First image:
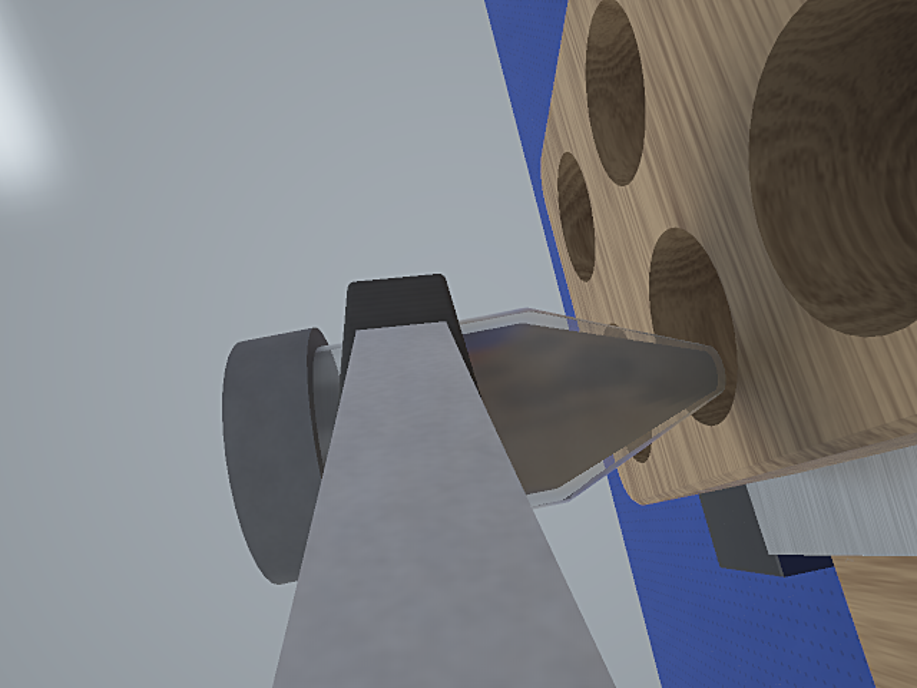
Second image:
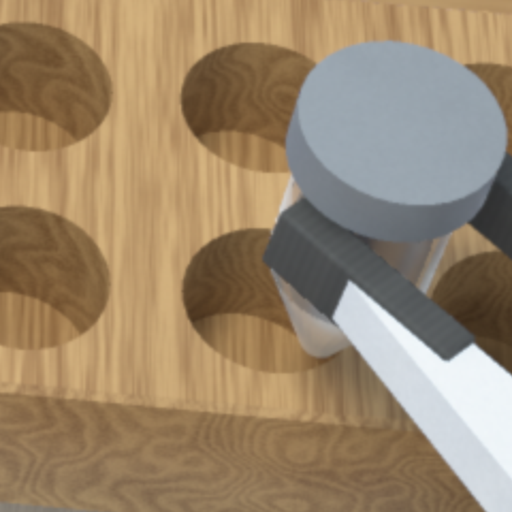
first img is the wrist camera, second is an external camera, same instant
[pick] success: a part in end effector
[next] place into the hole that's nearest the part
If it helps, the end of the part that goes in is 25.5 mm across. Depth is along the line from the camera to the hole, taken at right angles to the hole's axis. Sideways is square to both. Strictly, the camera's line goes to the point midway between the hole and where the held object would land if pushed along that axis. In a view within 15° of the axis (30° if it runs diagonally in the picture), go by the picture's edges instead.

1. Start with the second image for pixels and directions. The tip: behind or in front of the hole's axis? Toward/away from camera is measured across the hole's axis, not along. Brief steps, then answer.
The second image: tip at (318, 341), hole at (269, 299)
The first image: tip at (713, 369), hole at (687, 327)
Let g be the gap along the axis, d the offset away from the second image's camera, and s the offset to the right in the second image
s ≈ 9.7 mm
In the second image it looks -4.0 mm out along the axis: 0.59 g + 0.81 d - 0.01 s = -4.0
In the first image it looks -2.2 mm out along the axis: 0.93 g - 0.01 d - 0.37 s = -2.2
Solving: g = 1.4 mm, d = -5.9 mm
So: in front

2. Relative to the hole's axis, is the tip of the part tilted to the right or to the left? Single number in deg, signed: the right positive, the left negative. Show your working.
Tip at (318, 341)
50 mm back along its center line: (387, 158)
If it were straight, that would be at (384, 158)
The difference has a component of 3.1 px to the right
At about 6.85 px/mm, that's 3.1 / 6.85 = 0.5 mm
Its rear end leans asin(0.5 / 50) = 1° that way, so its tip points to the left
So: -1
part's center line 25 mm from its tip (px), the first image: (528, 406)
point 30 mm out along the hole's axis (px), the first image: (486, 366)
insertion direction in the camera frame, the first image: [0.98, -0.19, 0.04]
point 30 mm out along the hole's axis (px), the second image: (304, 193)
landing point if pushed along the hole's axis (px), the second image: (316, 345)
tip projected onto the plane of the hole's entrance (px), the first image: (724, 367)
